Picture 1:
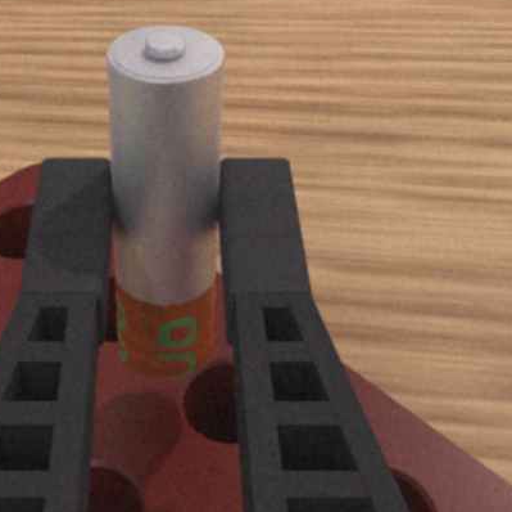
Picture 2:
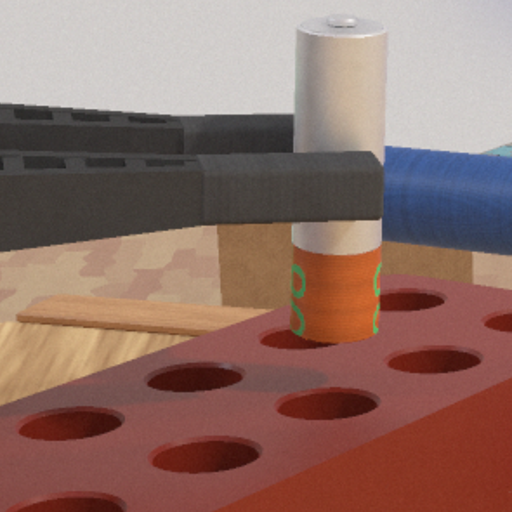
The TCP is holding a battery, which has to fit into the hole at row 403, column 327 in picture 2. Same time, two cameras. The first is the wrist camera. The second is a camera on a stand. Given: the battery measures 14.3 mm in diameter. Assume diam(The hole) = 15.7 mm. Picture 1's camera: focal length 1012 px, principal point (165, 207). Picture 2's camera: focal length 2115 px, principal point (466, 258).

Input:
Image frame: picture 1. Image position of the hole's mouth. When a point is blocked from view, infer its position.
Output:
(232, 398)
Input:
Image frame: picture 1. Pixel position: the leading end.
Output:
(165, 345)
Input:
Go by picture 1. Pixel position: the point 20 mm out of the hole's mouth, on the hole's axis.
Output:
(226, 308)
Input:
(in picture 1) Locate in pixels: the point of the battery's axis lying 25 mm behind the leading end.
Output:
(165, 214)
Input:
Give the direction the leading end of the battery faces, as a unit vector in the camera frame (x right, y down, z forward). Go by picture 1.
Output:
[0.00, 0.80, 0.60]
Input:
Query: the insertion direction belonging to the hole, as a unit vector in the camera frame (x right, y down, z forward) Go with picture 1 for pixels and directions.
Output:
[0.09, 0.76, 0.64]
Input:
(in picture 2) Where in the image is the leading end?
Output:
(334, 329)
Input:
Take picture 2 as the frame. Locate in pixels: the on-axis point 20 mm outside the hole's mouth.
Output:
(321, 280)
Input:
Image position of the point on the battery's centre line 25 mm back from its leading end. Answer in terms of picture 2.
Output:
(338, 180)
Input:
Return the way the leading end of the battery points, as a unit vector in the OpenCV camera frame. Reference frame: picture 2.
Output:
[-0.04, 0.95, 0.31]
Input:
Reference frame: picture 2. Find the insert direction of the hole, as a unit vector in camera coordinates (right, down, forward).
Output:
[0.03, 0.97, 0.24]
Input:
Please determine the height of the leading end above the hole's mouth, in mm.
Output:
9
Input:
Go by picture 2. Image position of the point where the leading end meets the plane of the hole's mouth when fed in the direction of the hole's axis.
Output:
(336, 384)
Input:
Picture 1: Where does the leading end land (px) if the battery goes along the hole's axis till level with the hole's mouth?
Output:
(170, 385)
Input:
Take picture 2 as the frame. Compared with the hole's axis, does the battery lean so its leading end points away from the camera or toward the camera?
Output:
Away
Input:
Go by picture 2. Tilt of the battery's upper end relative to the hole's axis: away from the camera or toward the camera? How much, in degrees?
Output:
4 deg toward
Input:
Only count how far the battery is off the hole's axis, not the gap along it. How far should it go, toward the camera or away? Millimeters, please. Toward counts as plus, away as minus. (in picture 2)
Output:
+10 mm
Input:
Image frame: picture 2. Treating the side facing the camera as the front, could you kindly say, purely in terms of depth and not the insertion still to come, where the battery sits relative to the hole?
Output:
Behind it
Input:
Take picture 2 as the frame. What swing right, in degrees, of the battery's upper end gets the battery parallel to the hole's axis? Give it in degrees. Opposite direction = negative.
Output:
-4
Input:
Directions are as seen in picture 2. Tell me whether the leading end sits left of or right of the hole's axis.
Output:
Right
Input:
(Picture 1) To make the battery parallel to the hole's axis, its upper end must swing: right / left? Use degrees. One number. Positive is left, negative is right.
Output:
5
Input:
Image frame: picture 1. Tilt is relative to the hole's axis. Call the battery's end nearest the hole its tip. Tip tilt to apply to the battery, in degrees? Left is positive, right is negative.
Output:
-5°
